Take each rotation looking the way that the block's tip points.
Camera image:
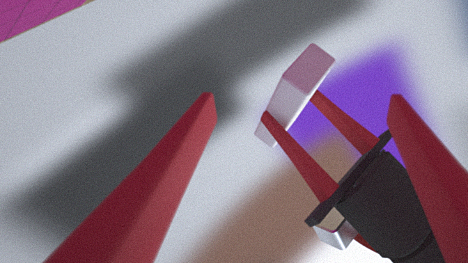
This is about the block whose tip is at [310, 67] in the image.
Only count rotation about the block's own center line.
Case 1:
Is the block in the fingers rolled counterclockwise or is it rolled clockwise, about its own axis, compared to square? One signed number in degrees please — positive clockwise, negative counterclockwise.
11
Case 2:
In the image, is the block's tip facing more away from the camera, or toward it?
Toward
